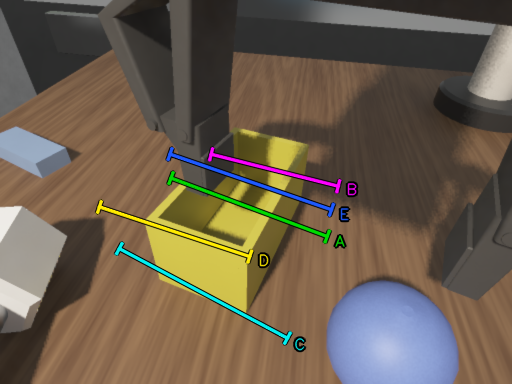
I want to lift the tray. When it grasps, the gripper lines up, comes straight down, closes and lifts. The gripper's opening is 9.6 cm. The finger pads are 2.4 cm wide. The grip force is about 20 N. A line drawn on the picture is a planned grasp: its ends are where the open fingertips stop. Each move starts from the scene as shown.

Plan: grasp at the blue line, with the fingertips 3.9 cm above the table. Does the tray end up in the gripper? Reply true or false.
true

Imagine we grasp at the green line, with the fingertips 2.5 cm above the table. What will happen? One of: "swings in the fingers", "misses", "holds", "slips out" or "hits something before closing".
holds
